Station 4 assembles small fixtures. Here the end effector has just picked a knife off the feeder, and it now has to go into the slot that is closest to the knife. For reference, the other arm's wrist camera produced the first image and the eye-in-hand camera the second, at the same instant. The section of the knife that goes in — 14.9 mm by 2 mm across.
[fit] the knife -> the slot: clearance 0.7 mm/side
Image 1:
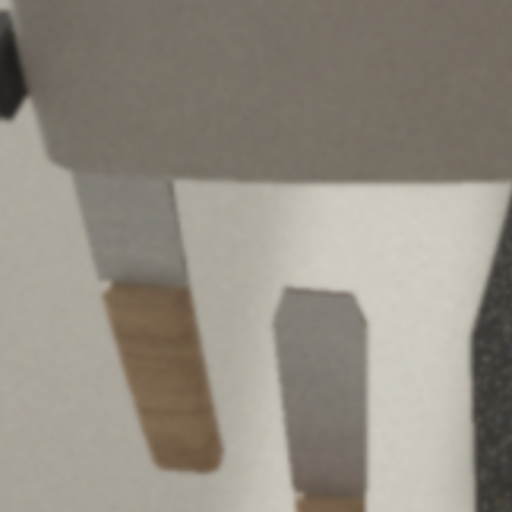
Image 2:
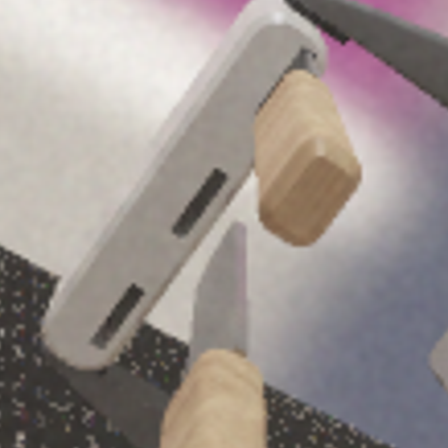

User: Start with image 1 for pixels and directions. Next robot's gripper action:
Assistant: Turn the knife 5.4° clockwise, as seen from its tail end. Move the knife 1.7 mm right and 4.9 mm farther from the camera. Then push it straight in.
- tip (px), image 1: [318, 291]
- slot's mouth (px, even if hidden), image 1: [324, 168]
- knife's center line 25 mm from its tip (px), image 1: [323, 380]
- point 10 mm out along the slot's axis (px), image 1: [325, 216]
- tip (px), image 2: [221, 244]
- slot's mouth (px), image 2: [199, 203]
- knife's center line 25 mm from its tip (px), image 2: [219, 288]
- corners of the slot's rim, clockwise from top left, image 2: [215, 167], [229, 176], [183, 240], [169, 230]
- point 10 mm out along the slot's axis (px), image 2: [197, 217]
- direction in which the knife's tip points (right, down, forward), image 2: [0.01, -0.24, 0.97]
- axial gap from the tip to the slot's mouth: 22.0 mm
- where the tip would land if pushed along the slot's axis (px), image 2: [223, 212]
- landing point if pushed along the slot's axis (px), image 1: [313, 191]

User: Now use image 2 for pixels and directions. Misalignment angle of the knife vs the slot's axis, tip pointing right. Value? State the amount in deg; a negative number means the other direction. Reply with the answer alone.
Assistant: 0.0
